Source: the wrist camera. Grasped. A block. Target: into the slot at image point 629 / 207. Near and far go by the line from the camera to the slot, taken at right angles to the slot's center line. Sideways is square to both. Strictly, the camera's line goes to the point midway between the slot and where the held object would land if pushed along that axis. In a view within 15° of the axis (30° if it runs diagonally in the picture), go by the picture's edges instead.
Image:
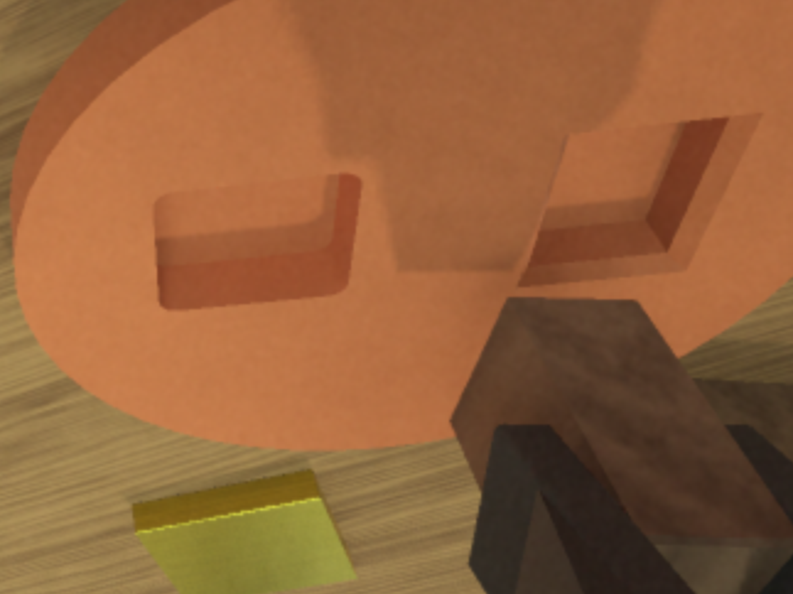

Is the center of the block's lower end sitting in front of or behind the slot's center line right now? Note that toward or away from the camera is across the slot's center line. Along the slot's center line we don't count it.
behind
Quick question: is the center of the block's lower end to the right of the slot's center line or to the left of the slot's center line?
left
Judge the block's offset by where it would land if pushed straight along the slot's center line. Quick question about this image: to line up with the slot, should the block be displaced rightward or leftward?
It should be displaced rightward.
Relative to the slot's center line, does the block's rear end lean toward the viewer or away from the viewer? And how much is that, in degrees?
toward, 5.7 degrees
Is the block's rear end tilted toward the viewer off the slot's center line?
yes
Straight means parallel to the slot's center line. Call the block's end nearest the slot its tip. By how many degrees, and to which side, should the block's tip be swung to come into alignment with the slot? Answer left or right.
2.6 degrees, right
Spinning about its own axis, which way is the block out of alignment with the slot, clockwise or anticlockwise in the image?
It's out clockwise.
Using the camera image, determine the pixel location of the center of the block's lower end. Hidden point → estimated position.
(536, 359)
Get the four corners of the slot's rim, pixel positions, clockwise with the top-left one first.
(578, 144), (740, 125), (675, 264), (533, 278)
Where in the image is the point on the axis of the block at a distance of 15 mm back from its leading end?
(593, 464)
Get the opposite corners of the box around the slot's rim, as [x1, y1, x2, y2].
[533, 125, 740, 278]
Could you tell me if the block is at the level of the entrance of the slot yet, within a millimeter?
no
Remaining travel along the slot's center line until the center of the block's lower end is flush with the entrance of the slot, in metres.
0.014 m
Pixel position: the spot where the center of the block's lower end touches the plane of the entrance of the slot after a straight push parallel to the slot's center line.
(493, 274)
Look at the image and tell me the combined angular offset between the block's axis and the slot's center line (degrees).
6.3 degrees
